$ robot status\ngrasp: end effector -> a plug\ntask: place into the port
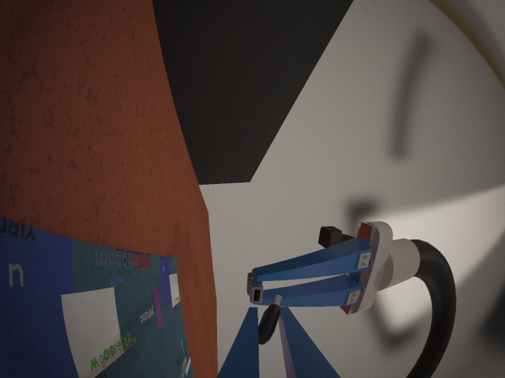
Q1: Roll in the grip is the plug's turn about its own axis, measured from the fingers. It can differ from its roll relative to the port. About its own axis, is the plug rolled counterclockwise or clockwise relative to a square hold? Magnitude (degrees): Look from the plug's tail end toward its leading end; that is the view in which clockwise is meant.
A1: 21° clockwise

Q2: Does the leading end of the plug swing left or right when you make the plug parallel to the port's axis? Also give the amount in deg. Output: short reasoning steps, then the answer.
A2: Leading end at (276, 299)
30 mm back along its center line: (265, 330)
If it were straight, that would be at (285, 325)
The difference has a component of 20.6 px left
At about 1.55 px/mm, that's 20.6 / 1.55 = 13.3 mm
Its tail end leans asin(13.3 / 30) = 26° that way, so its leading end points right
Answer: 26° left

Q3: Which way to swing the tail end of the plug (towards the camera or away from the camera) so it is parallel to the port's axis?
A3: Towards

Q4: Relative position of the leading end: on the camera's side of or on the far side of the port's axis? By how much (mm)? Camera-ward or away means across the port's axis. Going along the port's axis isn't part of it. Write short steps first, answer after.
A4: Leading end at (276, 299), port at (256, 295)
Gap along the axis ≈ 17.4 mm
Pushed straight in, it lands at (272, 287)
Its miss has a component of 4.4 px towards the camera
Scale that way ≈ 0.92 px/mm
Offset = 4.4 / 0.92 = 4.8 mm
Answer: 4.8 mm to the camera's side

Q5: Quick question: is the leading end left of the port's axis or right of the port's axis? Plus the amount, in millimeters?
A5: 14.1 mm right

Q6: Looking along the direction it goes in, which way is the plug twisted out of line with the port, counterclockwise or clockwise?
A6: It's twisted 18° clockwise out of line.

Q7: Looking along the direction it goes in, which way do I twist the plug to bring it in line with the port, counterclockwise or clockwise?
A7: Twist it 18° counterclockwise.

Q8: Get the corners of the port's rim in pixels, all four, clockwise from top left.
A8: (254, 289), (260, 289), (259, 301), (253, 301)

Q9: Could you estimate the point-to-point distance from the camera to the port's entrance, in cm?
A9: 18.0 cm

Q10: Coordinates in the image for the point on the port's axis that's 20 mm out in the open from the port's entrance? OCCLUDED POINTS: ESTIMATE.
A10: (260, 310)
